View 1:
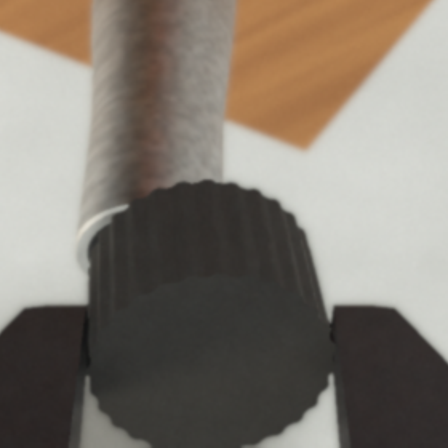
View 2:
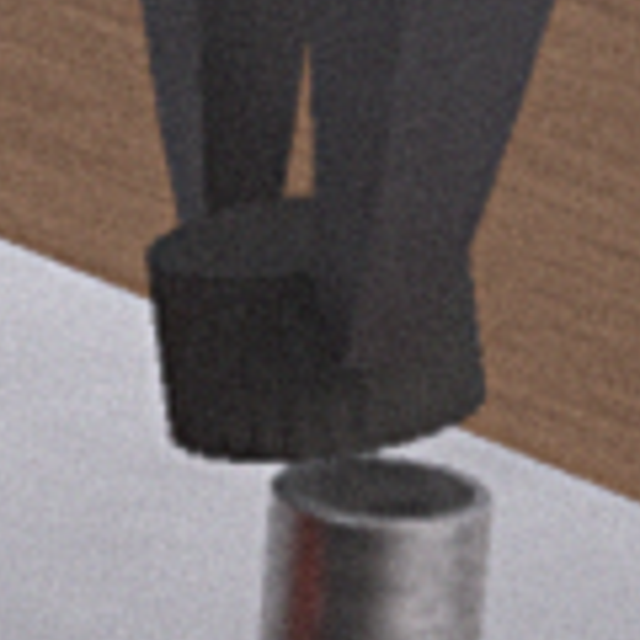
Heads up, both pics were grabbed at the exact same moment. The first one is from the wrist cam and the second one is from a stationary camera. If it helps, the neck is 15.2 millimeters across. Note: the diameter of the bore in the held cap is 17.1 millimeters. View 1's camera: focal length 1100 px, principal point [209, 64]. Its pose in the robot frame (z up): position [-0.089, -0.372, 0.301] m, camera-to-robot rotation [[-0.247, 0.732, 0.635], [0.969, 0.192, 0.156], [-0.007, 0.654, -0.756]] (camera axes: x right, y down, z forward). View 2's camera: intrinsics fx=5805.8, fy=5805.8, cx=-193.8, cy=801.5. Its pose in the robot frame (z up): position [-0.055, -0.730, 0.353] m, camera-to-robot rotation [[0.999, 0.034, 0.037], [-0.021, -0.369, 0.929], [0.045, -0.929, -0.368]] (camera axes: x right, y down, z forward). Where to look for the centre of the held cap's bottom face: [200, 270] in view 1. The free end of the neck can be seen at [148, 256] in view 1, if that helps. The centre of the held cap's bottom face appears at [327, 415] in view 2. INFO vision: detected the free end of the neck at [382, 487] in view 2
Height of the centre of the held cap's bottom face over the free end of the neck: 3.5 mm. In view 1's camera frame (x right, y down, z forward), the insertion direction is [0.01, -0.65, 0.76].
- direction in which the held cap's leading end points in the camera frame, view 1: [-0.08, -0.51, 0.86]
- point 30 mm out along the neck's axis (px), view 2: [419, 55]
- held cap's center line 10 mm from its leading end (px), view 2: [309, 274]
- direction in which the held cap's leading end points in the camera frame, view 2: [0.15, 0.93, 0.33]
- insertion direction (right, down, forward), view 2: [-0.05, 0.93, 0.37]
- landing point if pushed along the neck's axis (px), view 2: [323, 464]
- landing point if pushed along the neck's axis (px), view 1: [201, 241]
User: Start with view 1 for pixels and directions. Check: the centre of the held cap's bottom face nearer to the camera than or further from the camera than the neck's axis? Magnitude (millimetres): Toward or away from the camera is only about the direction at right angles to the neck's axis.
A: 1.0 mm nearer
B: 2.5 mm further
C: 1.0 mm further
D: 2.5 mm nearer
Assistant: D
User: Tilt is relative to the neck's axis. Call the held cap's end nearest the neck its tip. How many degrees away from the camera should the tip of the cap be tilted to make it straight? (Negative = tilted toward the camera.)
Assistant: -10°
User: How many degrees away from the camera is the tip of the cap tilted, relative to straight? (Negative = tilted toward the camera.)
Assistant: 10°
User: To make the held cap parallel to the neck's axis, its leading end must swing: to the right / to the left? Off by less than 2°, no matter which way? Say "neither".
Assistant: right
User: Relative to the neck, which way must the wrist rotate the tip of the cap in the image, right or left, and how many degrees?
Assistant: Right, 5 degrees
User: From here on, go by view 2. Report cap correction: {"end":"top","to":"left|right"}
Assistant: {"end":"top","to":"right"}
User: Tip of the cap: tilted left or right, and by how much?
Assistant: Right by 11°
